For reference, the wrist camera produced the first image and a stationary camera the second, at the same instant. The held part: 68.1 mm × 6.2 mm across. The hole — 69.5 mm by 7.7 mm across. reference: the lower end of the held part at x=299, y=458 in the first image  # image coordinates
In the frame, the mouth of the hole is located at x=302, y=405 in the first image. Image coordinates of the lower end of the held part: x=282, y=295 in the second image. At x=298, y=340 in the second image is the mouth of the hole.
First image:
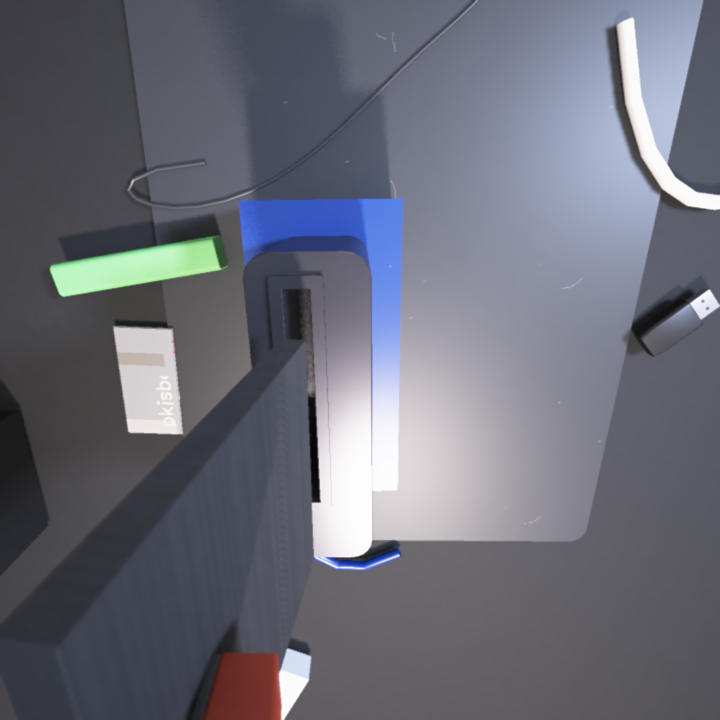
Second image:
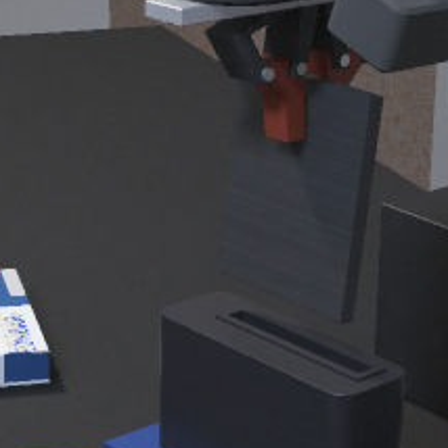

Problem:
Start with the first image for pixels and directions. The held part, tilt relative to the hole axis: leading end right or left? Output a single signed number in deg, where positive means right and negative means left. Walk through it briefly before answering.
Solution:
Leading end at x=299, y=458
50 mm back along its center line: x=225, y=616
If it were straight, that would be at x=262, y=617
The difference has a component of 36.5 px left
At about 5.92 px/mm, that's 36.5 / 5.92 = 6.2 mm
Its rear end leans asin(6.2 / 50) = 7° that way, so its leading end points right
Final answer: +7

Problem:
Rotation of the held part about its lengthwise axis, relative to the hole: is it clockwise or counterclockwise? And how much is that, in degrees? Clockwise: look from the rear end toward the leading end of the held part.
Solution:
clockwise, 1 degree

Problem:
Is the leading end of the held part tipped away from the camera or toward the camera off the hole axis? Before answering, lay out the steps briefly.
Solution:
If it were straight, the held part would be seen about 33° from end-on
It's seen about 35° from end-on
Its rear end leans 35 - 33 = 2° away from the camera, so its leading end points toward the camera
Final answer: toward

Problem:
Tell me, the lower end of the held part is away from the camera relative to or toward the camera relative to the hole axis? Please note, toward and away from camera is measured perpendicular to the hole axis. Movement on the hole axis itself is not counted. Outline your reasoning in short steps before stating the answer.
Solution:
The first image: leading end at x=299, y=458, hole at x=302, y=405
The second image: leading end at x=282, y=295, hole at x=298, y=340
Let g be the gap along the axis, d the offset away from the first image's camera, and s the offset to the right in the first image
s ≈ 2.7 mm
In the first image it looks 14.2 mm out along the axis: 0.44 g + 0.9 d - 0.02 s = 14.2
In the second image it looks 16.1 mm out along the axis: 0.92 g + 0.34 d - 0.18 s = 16.1
Solving: g = 14.9 mm, d = 8.6 mm
Final answer: away

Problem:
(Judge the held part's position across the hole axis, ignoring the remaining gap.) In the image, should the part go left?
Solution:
Yes

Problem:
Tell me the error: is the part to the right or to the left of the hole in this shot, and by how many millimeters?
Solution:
To the right, 2.7 millimeters
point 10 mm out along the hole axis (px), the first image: x=298, y=420
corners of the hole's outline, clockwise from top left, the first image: x=281, y=289, x=309, y=289, x=320, y=502, x=296, y=502
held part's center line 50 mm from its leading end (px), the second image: x=299, y=163
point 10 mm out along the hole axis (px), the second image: x=299, y=314
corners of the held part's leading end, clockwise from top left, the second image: x=215, y=270, x=228, y=269, x=352, y=322, x=340, y=324
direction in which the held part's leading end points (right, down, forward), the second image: [-0.13, 0.96, 0.24]
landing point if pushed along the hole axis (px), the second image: x=281, y=332
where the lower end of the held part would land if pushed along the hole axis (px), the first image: x=305, y=431

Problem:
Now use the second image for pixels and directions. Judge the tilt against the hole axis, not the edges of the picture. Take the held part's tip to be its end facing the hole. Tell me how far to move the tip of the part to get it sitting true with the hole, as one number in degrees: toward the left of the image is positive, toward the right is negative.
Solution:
-5°

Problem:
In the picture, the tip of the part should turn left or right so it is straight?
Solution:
right

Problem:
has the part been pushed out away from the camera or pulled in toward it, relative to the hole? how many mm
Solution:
pushed out away from the camera, 6.3 mm
